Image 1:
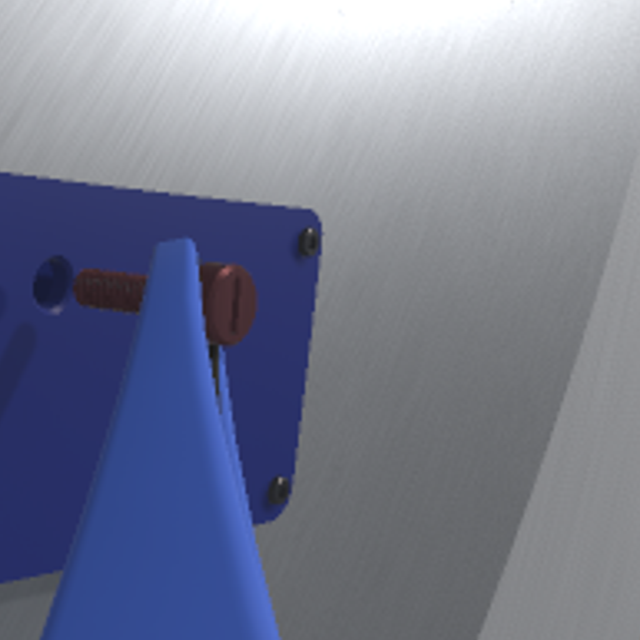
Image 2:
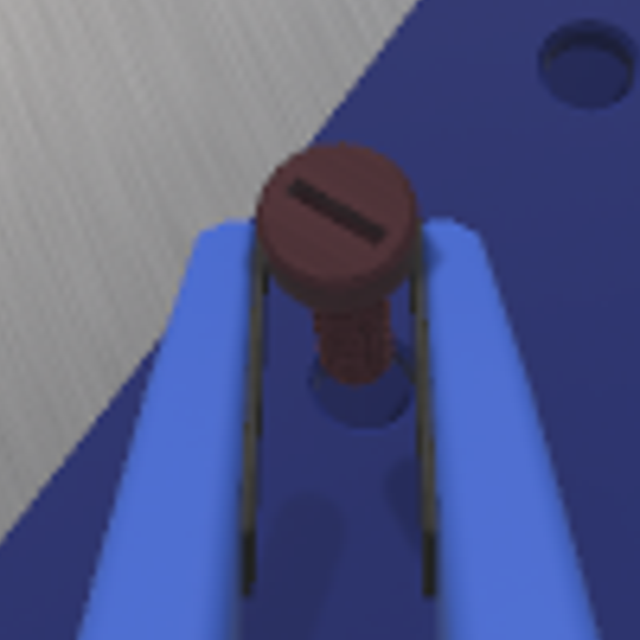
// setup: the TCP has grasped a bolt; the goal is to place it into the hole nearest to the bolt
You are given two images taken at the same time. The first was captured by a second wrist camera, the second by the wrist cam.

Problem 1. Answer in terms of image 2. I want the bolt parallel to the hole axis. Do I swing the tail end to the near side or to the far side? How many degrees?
0°

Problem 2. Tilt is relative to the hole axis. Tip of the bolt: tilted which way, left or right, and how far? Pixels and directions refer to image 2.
3° to the right

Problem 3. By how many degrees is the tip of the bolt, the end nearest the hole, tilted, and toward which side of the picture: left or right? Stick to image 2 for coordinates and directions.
3° to the right
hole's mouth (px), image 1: (54, 285)
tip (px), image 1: (85, 287)
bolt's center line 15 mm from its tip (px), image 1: (181, 299)
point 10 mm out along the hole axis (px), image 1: (115, 296)
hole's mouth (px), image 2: (365, 381)
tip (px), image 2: (356, 353)
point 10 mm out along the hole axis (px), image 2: (366, 327)
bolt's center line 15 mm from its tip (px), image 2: (343, 264)
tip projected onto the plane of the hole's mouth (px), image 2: (356, 382)
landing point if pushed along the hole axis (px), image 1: (52, 281)

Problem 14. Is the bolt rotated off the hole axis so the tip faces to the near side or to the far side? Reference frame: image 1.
far side

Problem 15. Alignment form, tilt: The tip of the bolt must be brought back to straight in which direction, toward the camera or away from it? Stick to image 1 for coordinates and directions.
The tip must be brought back 2° toward the camera.

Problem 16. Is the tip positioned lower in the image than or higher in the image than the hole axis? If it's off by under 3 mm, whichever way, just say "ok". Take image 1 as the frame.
ok

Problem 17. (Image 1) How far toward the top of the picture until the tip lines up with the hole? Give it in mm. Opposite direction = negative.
-0.5
